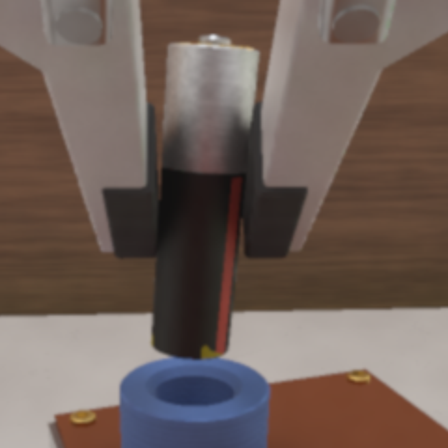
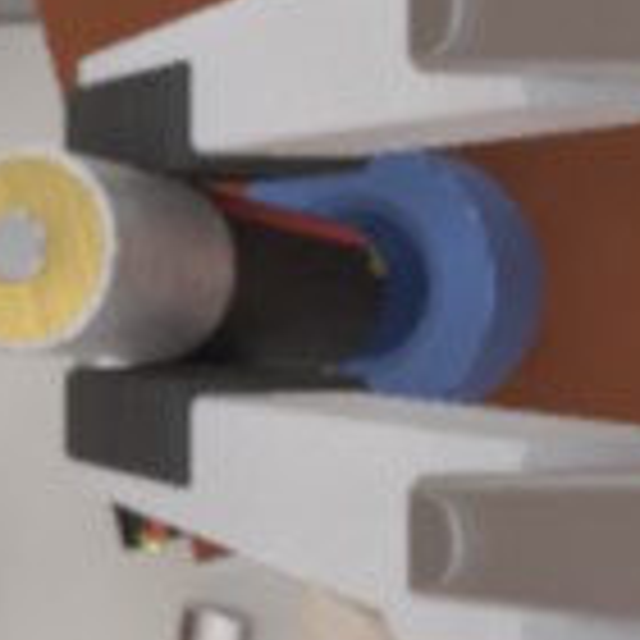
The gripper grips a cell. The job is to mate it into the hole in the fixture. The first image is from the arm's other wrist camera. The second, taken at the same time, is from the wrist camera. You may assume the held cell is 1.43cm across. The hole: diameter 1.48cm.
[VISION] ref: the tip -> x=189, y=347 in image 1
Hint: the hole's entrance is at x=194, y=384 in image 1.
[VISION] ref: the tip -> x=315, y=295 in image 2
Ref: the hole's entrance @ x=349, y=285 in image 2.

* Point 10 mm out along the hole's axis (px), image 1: x=194, y=334
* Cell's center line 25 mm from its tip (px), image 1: x=200, y=208
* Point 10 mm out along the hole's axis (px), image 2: x=312, y=286
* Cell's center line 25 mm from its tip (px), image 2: x=190, y=275
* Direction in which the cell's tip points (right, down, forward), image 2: [0.48, 0.07, 0.88]
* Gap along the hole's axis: 7 mm
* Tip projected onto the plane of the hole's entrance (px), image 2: x=341, y=294
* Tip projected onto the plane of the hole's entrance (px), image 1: x=189, y=382

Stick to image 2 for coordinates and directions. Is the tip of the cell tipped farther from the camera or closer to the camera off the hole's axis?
Closer

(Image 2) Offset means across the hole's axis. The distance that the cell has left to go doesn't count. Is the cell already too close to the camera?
No

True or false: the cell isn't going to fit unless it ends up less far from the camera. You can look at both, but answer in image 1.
True

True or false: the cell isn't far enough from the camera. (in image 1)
False
